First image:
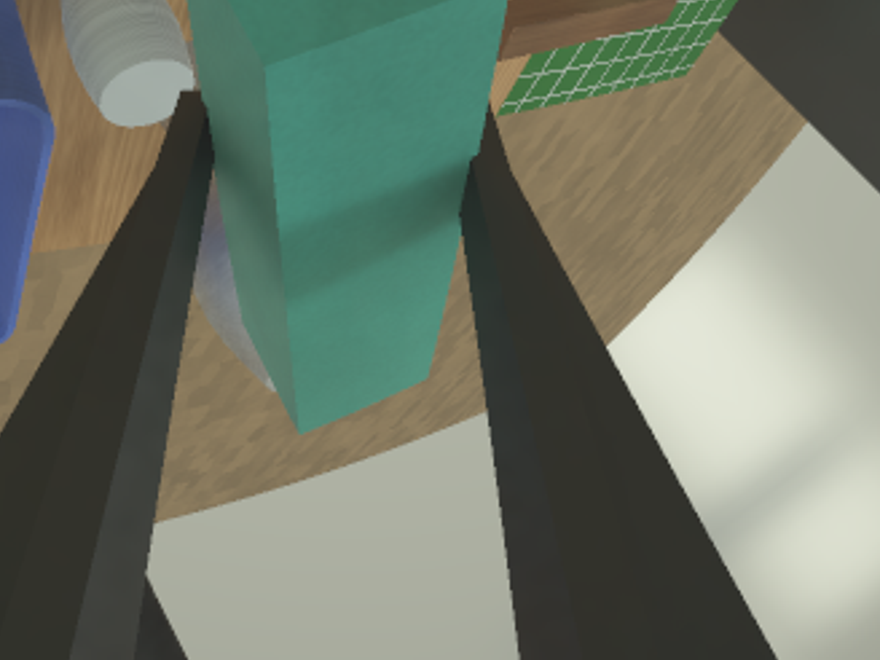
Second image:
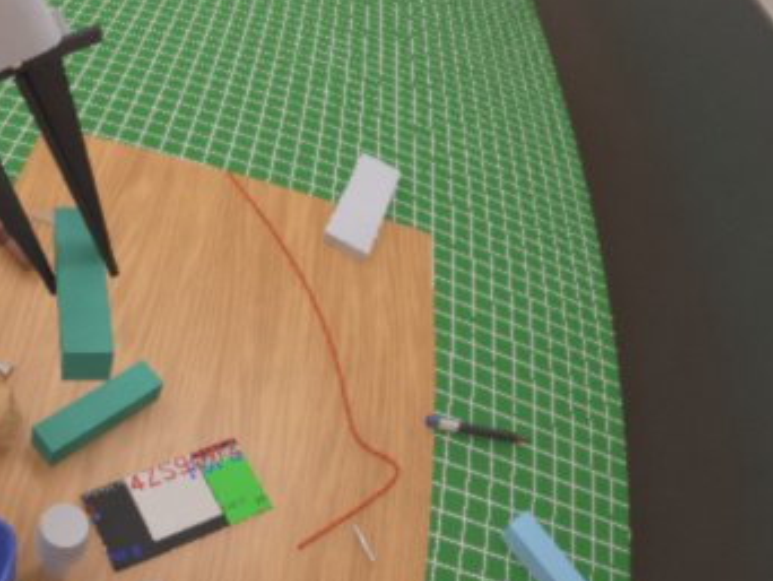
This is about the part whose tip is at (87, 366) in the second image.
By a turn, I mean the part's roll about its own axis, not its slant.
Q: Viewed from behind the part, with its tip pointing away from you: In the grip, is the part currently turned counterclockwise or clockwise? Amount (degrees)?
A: Counterclockwise, 26 degrees

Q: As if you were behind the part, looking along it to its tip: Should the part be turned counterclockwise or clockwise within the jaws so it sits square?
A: Clockwise

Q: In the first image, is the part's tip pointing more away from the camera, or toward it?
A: Away

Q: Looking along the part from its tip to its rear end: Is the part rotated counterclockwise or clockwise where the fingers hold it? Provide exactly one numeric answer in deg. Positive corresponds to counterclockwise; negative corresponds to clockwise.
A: -26
